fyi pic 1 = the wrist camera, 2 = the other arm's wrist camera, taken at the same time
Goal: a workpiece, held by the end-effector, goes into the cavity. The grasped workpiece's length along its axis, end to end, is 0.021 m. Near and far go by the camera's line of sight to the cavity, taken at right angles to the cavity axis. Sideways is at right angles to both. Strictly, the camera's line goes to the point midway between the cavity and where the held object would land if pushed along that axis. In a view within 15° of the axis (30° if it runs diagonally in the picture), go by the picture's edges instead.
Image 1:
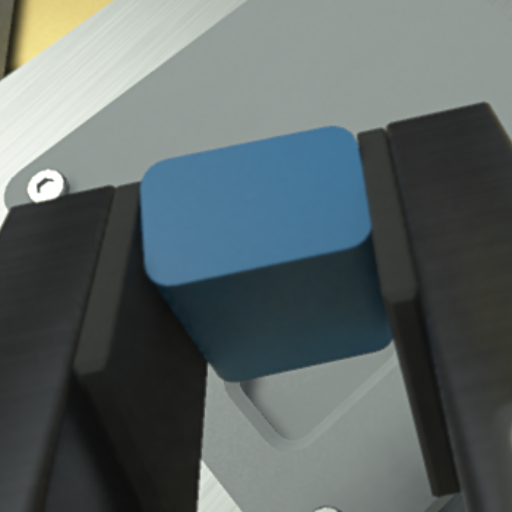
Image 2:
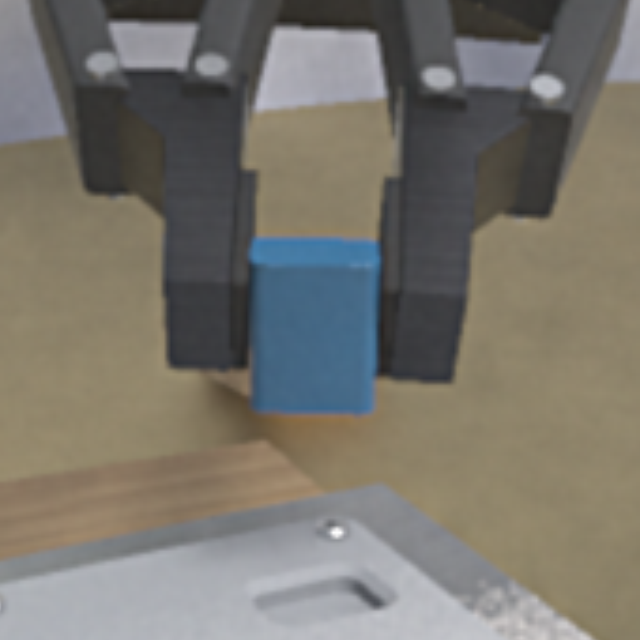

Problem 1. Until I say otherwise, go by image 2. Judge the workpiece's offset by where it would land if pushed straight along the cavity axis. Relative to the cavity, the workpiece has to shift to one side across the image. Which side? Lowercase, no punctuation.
right

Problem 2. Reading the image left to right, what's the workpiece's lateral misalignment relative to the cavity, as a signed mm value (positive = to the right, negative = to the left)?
-3 mm

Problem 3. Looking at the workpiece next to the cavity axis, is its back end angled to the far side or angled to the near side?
near side

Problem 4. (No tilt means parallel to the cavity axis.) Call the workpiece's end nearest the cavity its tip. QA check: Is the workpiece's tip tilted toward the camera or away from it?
The tip is tilted 4° away from the camera.

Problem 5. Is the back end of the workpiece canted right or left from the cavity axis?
left

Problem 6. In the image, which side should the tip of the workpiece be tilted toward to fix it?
Left

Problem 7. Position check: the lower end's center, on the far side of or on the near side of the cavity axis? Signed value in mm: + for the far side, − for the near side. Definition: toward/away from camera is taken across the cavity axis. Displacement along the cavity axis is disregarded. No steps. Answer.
4

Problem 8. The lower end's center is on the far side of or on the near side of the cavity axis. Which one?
far side

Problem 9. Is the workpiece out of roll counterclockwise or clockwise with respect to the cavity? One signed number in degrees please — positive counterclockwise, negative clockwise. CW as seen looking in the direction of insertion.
-31

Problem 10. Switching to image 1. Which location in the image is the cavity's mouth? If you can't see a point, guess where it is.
(315, 357)

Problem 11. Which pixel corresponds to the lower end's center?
(299, 311)

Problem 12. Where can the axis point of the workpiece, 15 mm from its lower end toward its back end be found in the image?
(269, 237)

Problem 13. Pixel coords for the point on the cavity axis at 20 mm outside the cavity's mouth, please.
(281, 300)

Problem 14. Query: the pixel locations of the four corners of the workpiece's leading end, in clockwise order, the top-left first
(204, 278), (378, 241), (399, 347), (215, 387)

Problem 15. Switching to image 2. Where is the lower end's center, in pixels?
(312, 397)

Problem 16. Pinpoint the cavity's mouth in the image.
(320, 593)

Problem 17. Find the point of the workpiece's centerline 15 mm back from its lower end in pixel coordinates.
(314, 292)

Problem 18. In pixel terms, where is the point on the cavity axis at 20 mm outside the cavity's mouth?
(328, 462)

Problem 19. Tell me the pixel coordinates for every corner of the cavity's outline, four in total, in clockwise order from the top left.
(246, 587), (351, 564), (394, 599), (286, 624)

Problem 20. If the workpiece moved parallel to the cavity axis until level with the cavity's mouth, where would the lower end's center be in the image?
(301, 577)

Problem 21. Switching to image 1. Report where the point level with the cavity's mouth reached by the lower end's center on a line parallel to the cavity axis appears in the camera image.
(344, 388)

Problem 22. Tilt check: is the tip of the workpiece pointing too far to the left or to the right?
left
